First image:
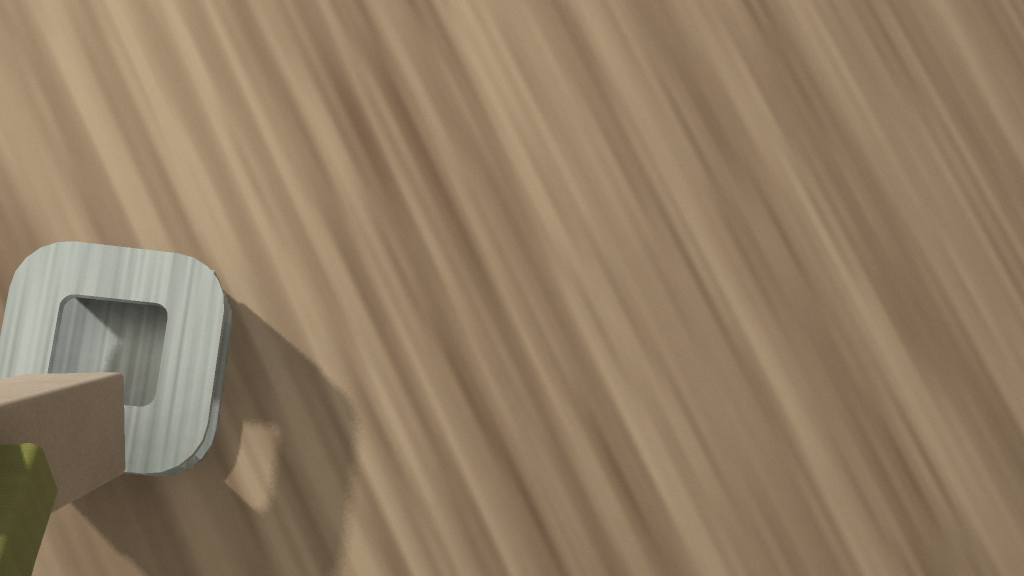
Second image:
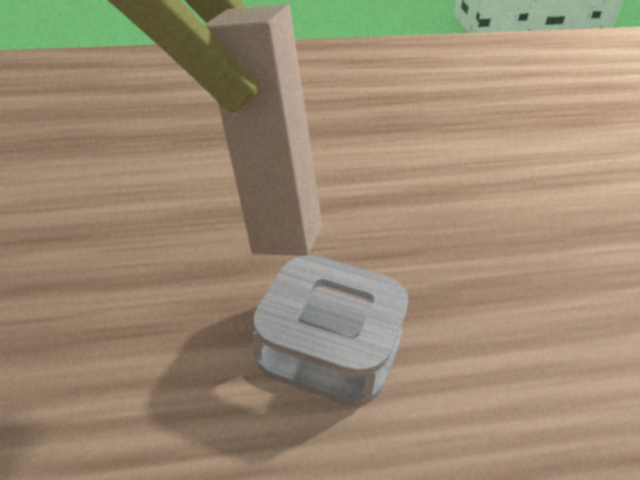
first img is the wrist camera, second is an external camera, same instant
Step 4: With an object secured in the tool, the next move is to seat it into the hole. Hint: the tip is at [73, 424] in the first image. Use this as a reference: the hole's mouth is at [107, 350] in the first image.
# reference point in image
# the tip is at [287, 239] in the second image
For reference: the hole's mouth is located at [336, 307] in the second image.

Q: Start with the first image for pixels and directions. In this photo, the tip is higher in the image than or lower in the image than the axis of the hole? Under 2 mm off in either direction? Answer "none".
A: lower

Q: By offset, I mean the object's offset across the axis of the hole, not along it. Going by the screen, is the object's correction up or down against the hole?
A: The correction is up on the screen.

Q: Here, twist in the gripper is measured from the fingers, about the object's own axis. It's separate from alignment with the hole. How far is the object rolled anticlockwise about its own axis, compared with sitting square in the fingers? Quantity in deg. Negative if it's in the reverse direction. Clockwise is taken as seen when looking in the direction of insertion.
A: 0.0

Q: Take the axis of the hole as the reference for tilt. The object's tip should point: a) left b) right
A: a

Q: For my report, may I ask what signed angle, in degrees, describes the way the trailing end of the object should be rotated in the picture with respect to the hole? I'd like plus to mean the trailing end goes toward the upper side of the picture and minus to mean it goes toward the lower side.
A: +12.2°

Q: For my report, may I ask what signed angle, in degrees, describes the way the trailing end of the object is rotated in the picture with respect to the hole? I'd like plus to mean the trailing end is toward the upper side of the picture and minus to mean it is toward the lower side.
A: -12.2°

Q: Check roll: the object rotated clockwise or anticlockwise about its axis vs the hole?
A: anticlockwise
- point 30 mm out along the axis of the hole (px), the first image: [71, 324]
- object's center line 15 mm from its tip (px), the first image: [39, 436]
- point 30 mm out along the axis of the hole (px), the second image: [342, 238]
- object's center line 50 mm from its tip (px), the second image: [258, 79]
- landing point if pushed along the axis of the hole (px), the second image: [286, 296]
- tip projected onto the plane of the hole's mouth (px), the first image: [103, 434]
